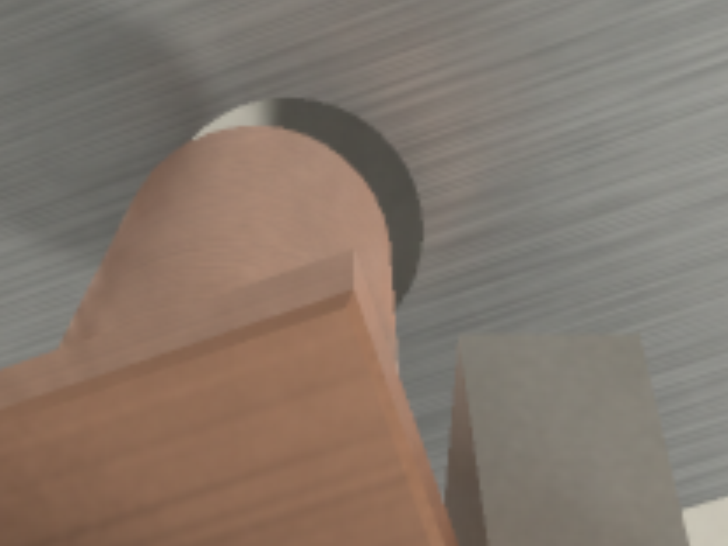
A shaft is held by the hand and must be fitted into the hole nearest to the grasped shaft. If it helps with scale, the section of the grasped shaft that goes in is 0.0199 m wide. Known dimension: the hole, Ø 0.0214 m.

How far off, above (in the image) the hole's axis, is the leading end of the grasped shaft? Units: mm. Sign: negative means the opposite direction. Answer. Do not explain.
1.0
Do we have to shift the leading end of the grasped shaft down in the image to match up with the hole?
yes
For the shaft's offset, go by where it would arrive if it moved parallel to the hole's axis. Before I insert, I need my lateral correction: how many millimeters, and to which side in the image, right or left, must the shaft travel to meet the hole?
1.4 mm, right
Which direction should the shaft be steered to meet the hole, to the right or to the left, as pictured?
It should be steered to the right.
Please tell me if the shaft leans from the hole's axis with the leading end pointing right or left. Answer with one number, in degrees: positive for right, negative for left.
-2
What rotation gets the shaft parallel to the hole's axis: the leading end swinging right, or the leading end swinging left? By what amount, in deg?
right, 2°
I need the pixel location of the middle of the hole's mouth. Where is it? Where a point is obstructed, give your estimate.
(289, 231)
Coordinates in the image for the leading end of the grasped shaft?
(254, 260)
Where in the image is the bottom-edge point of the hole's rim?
(288, 360)
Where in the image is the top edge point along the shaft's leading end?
(255, 125)
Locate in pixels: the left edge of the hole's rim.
(157, 228)
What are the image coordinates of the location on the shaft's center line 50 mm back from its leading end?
(214, 458)
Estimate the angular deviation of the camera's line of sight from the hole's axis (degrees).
12°
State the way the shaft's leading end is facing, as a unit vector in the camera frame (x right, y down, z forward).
[0.06, -0.27, 0.96]
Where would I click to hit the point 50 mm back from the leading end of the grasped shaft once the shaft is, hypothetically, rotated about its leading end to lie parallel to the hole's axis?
(174, 456)
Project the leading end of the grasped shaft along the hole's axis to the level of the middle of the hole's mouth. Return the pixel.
(272, 218)
